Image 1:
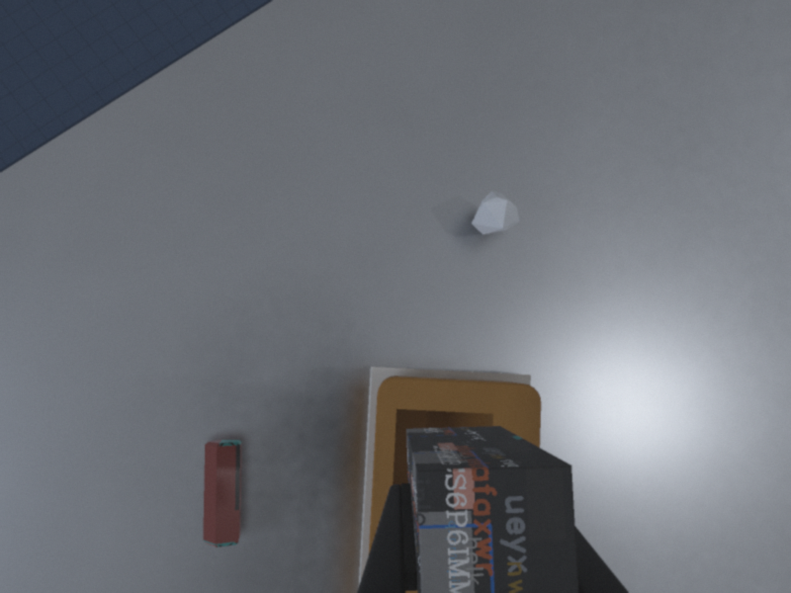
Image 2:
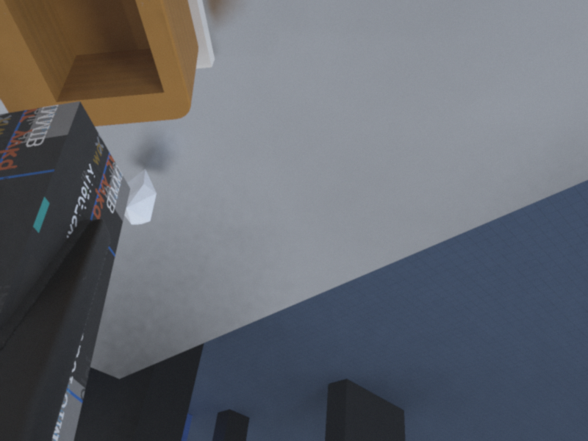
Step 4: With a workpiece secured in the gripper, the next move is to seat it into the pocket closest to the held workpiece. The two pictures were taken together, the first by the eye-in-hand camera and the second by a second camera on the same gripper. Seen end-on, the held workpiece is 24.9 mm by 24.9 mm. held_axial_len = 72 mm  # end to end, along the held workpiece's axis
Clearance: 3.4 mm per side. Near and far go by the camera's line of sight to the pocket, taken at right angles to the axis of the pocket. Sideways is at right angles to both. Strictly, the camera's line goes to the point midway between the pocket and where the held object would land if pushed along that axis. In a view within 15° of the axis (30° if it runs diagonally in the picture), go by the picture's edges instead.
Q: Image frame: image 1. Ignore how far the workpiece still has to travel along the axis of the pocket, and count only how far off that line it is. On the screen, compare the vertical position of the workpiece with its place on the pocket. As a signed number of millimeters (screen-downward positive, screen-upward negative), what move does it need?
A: +1.9 mm
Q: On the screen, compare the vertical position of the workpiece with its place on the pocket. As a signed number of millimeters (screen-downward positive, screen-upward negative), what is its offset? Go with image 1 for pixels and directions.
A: -1.9 mm
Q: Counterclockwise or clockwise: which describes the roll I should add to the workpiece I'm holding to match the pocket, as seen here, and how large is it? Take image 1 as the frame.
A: Clockwise, 5°.
